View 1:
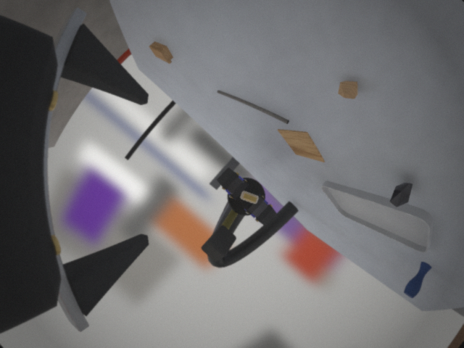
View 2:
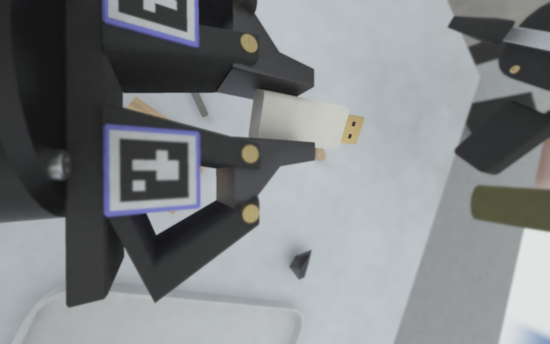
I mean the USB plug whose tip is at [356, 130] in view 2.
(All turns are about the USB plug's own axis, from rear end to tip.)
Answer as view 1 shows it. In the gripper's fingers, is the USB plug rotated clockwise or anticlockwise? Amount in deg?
23° anticlockwise
